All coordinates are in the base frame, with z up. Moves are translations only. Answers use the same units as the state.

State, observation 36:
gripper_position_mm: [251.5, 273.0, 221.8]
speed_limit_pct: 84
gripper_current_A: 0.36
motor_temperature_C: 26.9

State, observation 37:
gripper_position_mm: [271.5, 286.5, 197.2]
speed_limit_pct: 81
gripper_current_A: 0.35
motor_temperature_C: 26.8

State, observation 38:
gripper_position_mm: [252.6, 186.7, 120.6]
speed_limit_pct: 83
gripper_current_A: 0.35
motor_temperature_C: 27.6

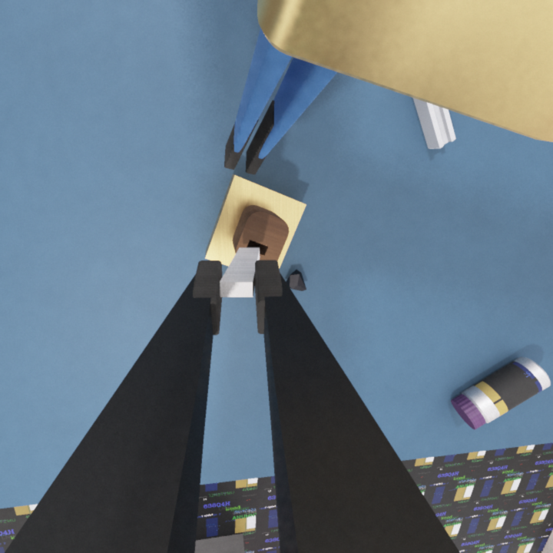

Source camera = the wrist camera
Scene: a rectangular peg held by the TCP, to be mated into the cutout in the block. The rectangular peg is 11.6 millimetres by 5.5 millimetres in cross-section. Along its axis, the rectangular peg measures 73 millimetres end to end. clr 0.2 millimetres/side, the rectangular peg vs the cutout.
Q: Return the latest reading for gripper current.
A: 0.35 A

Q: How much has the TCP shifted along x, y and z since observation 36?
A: [1.1, -86.3, -101.2]

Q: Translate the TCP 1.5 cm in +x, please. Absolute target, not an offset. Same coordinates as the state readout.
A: [267.6, 186.7, 120.6]
